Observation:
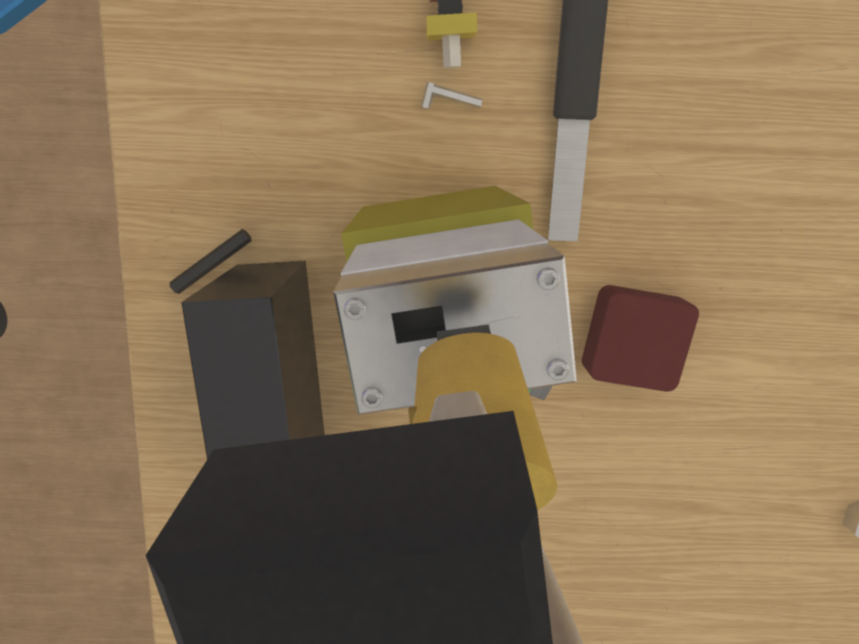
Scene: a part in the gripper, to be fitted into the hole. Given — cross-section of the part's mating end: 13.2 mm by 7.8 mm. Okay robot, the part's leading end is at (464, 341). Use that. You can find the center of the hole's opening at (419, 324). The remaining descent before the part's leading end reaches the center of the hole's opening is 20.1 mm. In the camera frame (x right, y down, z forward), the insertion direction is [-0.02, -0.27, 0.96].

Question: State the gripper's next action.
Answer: Tilt the part's back end 3° to the right and 3° toward the viewer, pivoting on its tip. Shift the part 11.7 mm to the left. Then push it straight in.
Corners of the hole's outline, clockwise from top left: (391, 313), (441, 306), (446, 335), (396, 343)
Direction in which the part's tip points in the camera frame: [0.02, -0.33, 0.94]
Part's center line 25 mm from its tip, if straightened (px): (473, 374)
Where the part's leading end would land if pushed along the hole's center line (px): (459, 320)
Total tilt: 4°
